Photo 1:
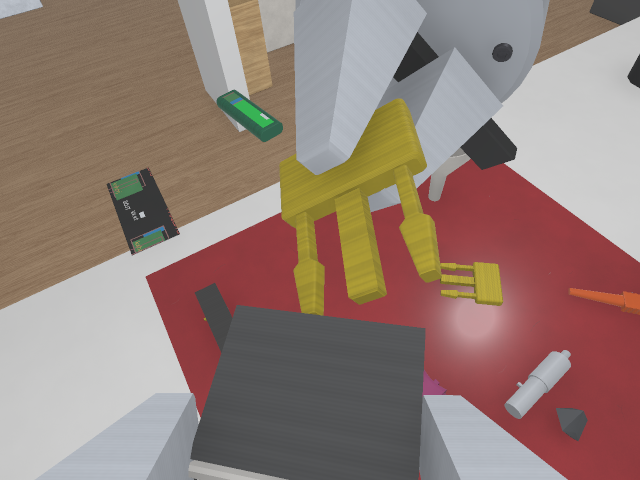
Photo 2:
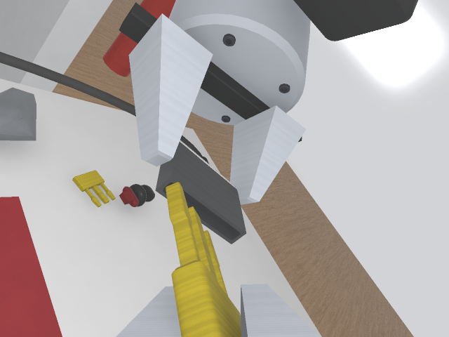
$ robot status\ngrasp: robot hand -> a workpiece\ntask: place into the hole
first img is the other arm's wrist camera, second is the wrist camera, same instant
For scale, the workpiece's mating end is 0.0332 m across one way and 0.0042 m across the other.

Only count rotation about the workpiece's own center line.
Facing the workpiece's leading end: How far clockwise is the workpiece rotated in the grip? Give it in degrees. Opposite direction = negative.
15
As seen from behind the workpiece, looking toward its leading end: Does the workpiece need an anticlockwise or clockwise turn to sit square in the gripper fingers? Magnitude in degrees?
clockwise, 15°
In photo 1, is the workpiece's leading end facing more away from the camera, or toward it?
toward
